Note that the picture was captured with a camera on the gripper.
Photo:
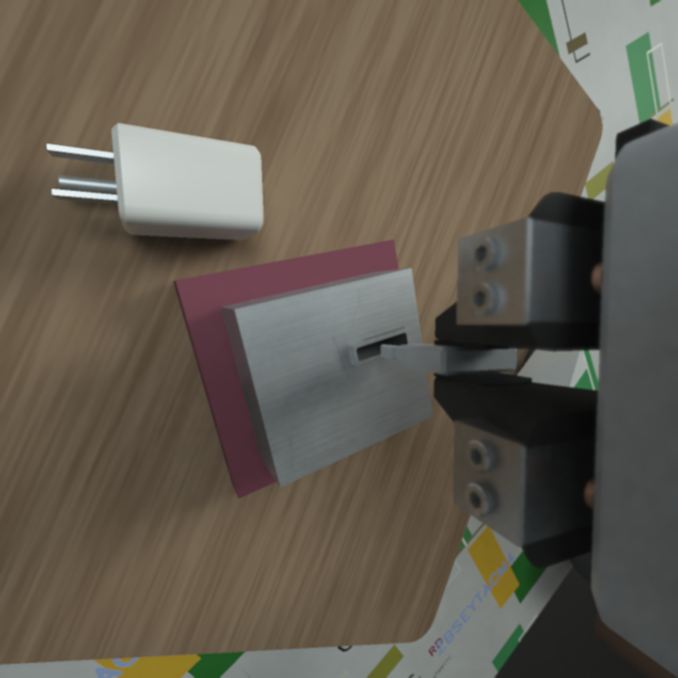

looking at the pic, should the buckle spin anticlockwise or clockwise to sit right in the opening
anticlockwise
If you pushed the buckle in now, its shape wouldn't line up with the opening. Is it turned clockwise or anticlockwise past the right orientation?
It's turned clockwise past it.
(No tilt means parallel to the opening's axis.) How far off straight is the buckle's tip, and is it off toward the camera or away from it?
6°, away from the camera
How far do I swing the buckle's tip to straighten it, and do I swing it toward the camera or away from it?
6°, toward the camera
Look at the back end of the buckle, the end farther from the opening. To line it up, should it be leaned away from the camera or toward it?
Away
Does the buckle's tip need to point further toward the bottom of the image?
No
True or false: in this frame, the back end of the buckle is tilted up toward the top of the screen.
True
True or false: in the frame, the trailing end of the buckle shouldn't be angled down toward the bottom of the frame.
False
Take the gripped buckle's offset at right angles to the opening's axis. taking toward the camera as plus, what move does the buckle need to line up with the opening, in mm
+4 mm
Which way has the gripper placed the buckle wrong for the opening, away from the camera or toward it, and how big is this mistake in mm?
Away from the camera, 4 mm.
